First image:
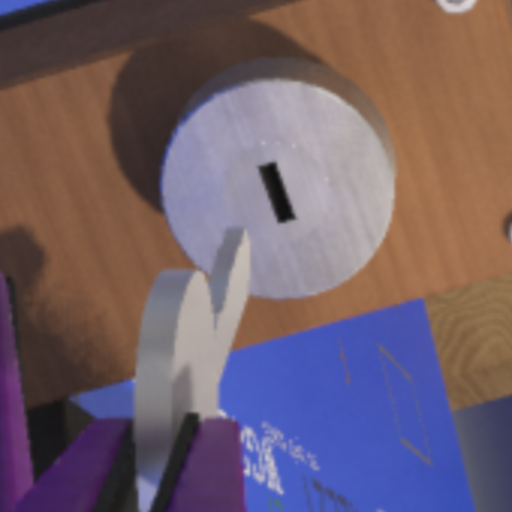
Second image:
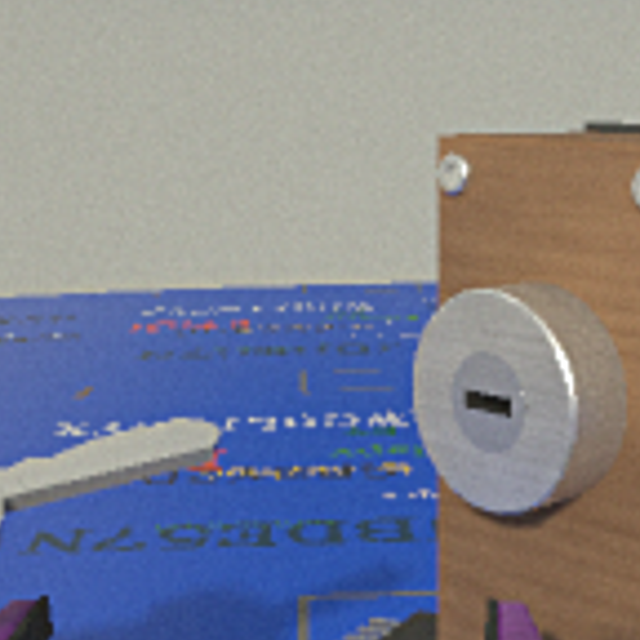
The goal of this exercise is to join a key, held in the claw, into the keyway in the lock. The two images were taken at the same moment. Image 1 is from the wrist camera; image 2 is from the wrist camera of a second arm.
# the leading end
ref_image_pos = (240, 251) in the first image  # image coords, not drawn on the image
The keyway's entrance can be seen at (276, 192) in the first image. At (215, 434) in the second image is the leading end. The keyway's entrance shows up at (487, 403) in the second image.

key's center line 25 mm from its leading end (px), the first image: (208, 338)
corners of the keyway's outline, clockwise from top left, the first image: (257, 166), (275, 161), (296, 218), (278, 224)
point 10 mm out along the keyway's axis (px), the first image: (270, 219)
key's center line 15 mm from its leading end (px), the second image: (106, 459)
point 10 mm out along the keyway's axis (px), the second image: (433, 414)
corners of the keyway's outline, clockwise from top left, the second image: (465, 389), (510, 398), (510, 417), (465, 407)
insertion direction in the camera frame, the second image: [0.70, -0.22, 0.68]
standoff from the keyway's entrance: 39 mm
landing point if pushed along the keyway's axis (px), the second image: (450, 385)
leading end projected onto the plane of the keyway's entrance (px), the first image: (269, 140)

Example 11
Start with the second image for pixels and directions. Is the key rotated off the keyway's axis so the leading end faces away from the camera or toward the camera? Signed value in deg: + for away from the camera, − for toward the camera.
-1.9

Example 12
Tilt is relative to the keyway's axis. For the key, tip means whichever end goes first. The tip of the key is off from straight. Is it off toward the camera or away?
toward

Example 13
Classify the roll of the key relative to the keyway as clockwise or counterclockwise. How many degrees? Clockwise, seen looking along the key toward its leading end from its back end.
16.6° clockwise

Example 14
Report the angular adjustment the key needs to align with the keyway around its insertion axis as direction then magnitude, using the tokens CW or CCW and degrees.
CCW 16.6

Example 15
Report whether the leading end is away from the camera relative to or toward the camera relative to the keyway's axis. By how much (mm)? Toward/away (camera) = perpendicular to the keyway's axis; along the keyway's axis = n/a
6 mm away

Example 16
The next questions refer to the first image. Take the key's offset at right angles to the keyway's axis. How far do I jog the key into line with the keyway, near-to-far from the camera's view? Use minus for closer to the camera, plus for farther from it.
+7 mm

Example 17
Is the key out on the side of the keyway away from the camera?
No
